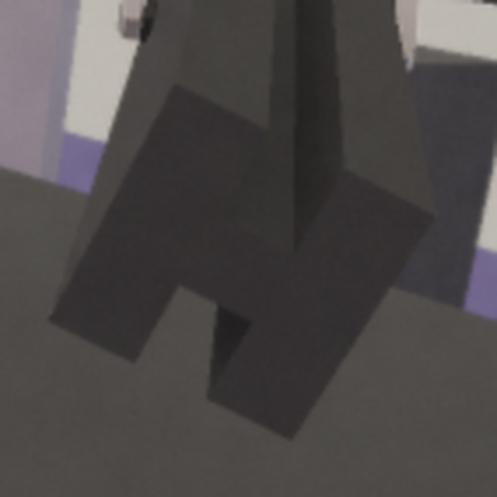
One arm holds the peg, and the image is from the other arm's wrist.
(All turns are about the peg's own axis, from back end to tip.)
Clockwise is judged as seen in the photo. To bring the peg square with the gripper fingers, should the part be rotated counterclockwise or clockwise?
counterclockwise
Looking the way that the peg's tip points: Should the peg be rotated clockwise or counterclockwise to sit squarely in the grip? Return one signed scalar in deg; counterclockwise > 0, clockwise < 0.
-19.3
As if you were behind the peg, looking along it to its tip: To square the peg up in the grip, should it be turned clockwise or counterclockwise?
clockwise
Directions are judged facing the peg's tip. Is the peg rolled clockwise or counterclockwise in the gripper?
clockwise
